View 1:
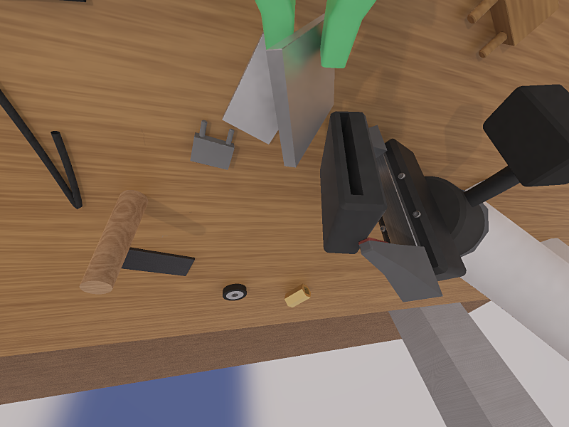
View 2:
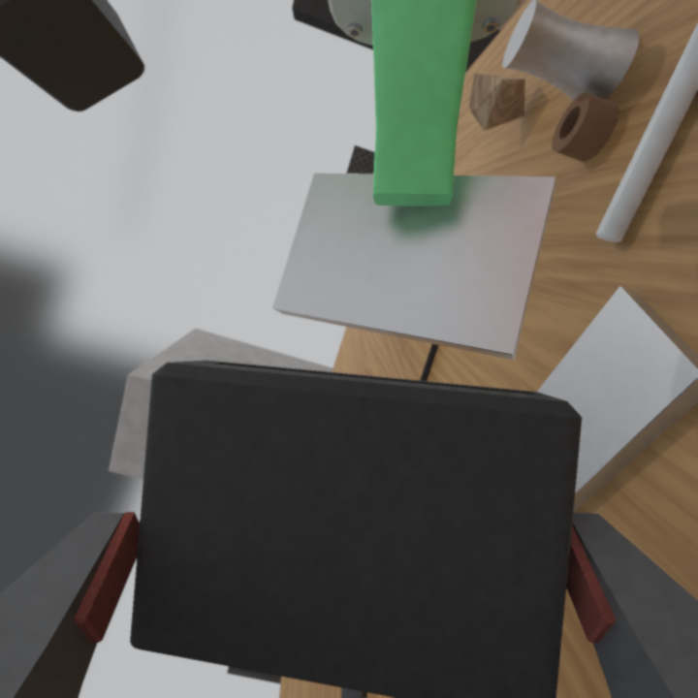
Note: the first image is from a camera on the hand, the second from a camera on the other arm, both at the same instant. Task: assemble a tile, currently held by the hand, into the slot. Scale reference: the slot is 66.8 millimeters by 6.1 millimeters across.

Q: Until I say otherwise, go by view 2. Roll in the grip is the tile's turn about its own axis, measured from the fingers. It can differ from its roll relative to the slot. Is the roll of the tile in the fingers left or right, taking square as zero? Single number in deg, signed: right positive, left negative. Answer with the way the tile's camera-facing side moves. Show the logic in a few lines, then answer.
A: Across its leading end, its midline runs from [277, 311] to [513, 357]
Square in the fingers, that would run from [260, 300] to [508, 365]
So it's rolled about 20° left
Answer: -20
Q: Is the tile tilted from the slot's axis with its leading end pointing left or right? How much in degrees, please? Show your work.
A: Leading end at [379, 331]
30 mm back along its center line: [409, 224]
If it were straight, that would be at [390, 215]
The difference has a component of 20.6 px right
At about 3.82 px/mm, that's 20.6 / 3.82 = 5.4 mm
Its rear end leans asin(5.4 / 30) = 10° that way, so its leading end points left
Answer: left, 10 degrees
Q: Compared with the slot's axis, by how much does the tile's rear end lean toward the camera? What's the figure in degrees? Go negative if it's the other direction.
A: -8
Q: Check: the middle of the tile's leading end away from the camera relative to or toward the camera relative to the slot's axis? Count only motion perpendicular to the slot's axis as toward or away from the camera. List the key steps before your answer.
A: View 2: leading end at [379, 331], slot at [369, 377]
View 1: leading end at [313, 130], slot at [349, 148]
Let g be the gap along the axis, d the offset away from view 2's camera, and s the offset to the right in view 2
s ≈ 1.6 mm
In view 2 it looks 12.1 mm out along the axis: 1.0 g + 0.07 d = 12.1
In view 1 it looks -21.0 mm across the axis (right is positive): -0.93 d - 0.36 s = -21.0
Solving: g = 10.6 mm, d = 22.0 mm
Answer: away
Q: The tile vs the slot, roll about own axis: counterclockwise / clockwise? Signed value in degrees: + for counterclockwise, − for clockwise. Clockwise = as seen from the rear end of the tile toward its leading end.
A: -19
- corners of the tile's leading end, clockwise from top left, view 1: [325, 104], [333, 104], [295, 167], [284, 166]
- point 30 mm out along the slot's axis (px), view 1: [366, 96]
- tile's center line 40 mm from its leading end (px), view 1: [308, 36]
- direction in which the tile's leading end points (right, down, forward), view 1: [0.13, 0.68, 0.72]
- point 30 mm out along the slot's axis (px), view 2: [381, 233]
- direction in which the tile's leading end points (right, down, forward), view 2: [-0.27, 0.96, -0.11]
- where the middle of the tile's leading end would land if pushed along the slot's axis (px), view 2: [376, 372]
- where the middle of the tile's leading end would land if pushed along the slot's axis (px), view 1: [311, 146]
